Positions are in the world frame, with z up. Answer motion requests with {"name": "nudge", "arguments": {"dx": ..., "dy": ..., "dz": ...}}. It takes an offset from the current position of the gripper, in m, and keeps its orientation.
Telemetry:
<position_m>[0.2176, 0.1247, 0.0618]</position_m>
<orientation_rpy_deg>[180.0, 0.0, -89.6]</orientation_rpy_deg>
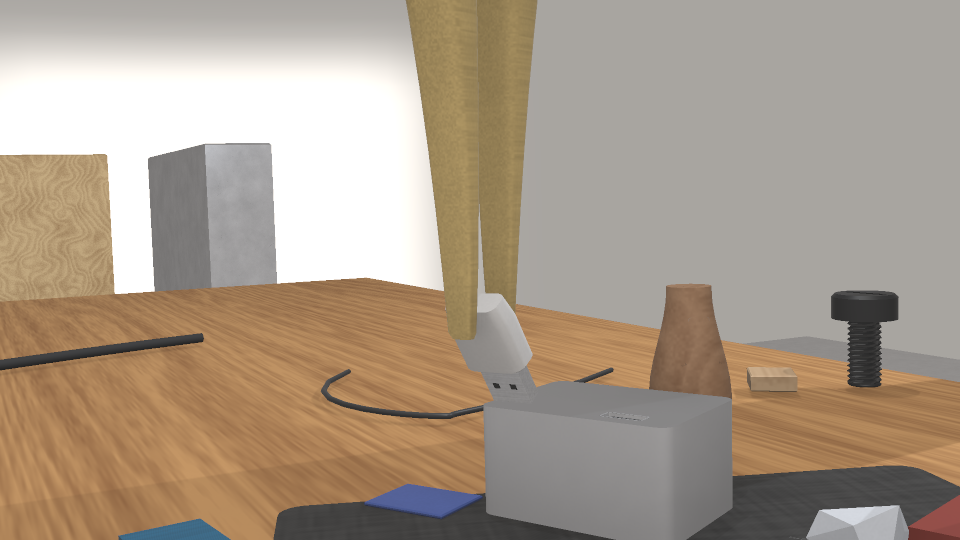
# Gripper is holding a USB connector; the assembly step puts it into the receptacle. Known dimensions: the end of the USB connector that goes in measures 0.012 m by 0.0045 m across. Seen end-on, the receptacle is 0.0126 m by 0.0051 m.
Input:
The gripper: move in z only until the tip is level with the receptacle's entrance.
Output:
{"name": "nudge", "arguments": {"dx": 0.0000, "dy": 0.0000, "dz": -0.0104}}

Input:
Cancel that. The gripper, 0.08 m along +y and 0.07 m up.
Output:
{"name": "nudge", "arguments": {"dx": 0.0000, "dy": 0.0800, "dz": 0.0700}}
